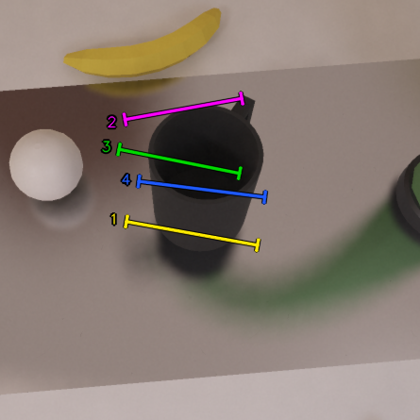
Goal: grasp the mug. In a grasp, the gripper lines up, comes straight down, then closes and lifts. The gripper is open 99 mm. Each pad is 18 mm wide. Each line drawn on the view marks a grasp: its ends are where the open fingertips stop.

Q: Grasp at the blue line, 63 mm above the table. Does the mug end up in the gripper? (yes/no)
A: yes
